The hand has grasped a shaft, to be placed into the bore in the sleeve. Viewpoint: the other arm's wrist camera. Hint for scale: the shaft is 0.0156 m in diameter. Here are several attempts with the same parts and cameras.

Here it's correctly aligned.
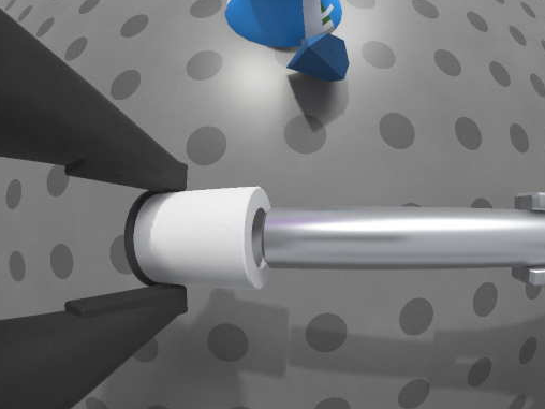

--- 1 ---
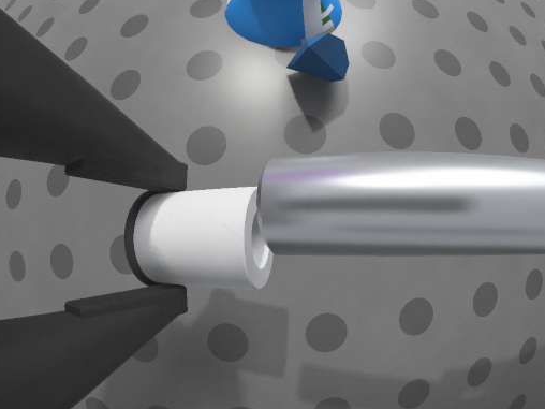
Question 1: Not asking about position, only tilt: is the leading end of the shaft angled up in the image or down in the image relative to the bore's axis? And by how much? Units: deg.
0°

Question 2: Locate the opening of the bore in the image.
(261, 238)

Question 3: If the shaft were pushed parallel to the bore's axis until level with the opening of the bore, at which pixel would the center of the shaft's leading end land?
(216, 208)

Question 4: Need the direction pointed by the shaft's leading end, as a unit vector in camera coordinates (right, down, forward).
[-0.96, 0.00, 0.28]

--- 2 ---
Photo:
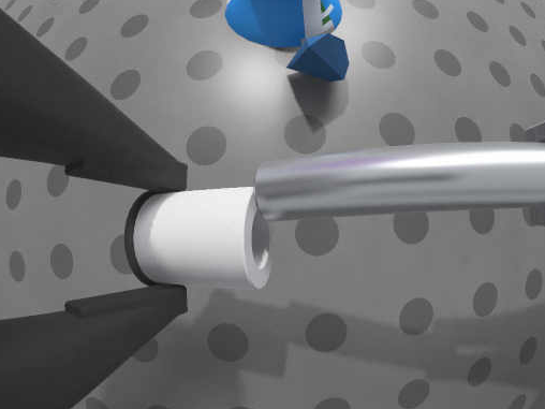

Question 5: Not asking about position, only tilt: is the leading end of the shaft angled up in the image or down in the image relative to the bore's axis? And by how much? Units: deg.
down, 3°

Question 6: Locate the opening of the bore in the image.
(261, 238)

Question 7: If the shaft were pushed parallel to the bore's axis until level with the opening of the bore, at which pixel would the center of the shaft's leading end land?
(261, 192)

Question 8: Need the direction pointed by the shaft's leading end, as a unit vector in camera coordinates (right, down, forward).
[-0.93, 0.04, 0.36]

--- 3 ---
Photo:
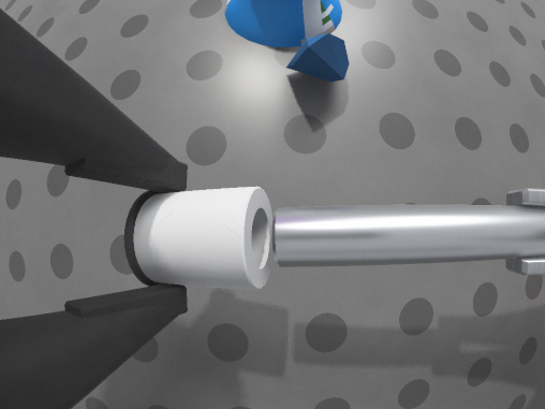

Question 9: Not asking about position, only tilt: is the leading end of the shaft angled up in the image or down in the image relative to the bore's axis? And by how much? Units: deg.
down, 1°

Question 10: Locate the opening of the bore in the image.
(261, 238)

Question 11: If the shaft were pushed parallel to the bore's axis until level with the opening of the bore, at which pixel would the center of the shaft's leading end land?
(263, 237)

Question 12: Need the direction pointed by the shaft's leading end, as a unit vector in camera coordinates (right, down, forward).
[-0.99, 0.02, 0.14]

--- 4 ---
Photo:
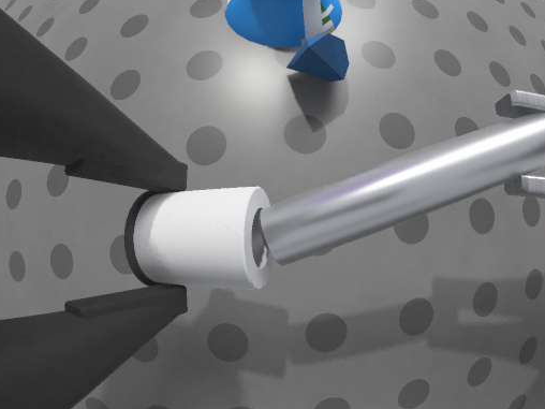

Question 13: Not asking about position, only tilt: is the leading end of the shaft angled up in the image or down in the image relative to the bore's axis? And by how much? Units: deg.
down, 20°

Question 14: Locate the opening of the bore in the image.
(261, 238)

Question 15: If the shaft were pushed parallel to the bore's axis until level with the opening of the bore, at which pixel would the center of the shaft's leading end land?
(261, 238)

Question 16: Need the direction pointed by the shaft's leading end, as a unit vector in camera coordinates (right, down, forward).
[-0.92, 0.34, 0.22]

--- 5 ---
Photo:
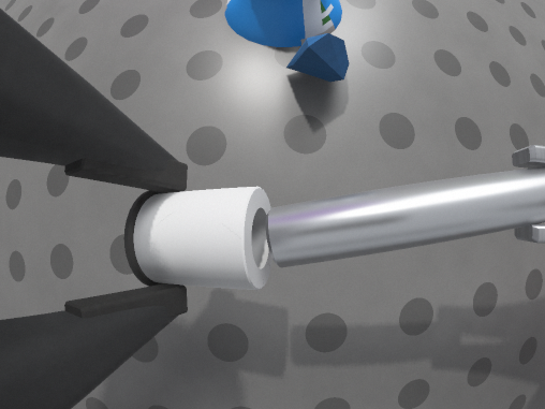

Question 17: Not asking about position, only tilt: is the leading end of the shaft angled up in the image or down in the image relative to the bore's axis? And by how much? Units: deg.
down, 9°

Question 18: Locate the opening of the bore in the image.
(261, 238)

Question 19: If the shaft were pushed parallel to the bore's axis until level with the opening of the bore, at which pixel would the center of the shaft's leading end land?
(261, 238)

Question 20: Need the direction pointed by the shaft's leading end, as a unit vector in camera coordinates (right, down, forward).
[-0.97, 0.16, 0.21]

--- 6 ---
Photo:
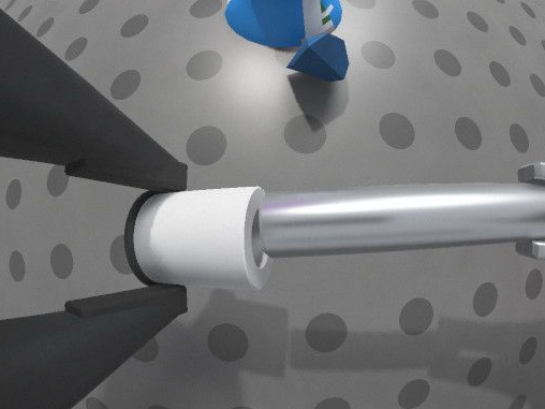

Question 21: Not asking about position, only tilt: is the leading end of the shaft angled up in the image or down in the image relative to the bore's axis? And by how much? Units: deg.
down, 3°

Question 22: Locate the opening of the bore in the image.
(261, 238)

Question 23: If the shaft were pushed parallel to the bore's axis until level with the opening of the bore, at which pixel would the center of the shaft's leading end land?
(254, 226)

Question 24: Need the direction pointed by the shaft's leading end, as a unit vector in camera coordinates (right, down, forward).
[-0.99, 0.06, 0.15]

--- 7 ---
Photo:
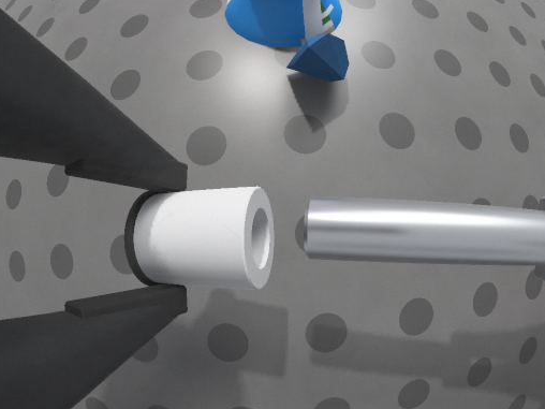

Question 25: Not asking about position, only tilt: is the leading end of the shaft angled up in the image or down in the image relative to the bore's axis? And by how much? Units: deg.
up, 2°

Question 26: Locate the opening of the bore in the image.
(261, 238)

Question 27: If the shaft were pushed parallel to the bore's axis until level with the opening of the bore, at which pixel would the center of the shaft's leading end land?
(261, 228)

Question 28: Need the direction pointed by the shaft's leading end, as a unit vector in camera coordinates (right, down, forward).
[-0.98, -0.04, 0.20]
